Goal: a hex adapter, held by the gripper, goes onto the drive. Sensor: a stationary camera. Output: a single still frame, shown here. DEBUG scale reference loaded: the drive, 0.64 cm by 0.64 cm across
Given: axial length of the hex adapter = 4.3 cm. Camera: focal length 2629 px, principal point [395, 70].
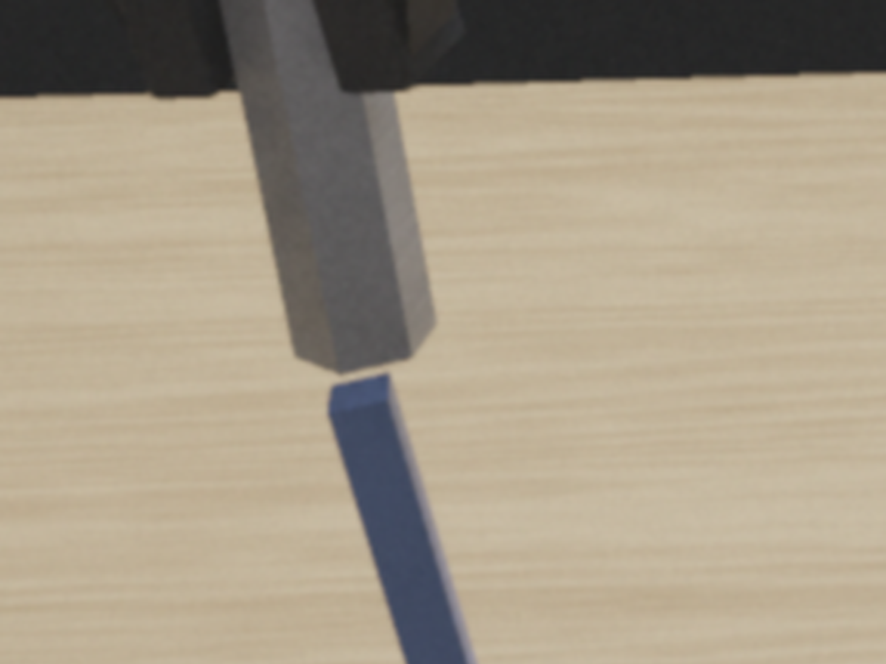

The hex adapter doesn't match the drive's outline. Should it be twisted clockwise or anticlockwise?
anticlockwise

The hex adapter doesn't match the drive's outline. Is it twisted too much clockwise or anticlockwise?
clockwise

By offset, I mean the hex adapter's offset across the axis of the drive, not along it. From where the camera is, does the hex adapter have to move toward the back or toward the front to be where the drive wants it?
back

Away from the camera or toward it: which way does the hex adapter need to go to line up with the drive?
away

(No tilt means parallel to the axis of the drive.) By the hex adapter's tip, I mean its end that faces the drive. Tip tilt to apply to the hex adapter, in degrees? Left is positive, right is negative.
-5°

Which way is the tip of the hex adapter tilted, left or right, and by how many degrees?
Left, 5 degrees

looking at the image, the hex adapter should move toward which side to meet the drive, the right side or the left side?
the left side

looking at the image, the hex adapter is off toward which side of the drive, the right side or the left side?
the right side

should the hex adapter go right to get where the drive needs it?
no
